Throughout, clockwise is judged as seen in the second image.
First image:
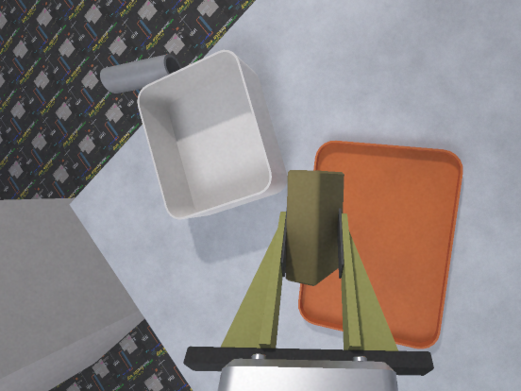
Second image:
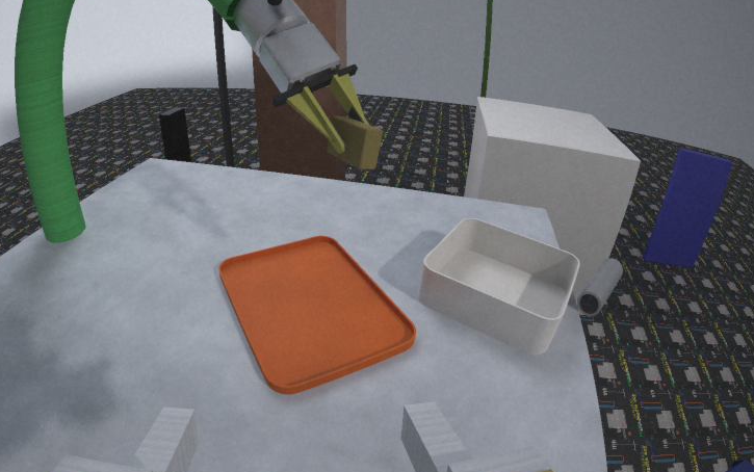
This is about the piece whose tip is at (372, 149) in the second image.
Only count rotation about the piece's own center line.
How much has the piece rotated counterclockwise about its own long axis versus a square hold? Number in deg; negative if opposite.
-26
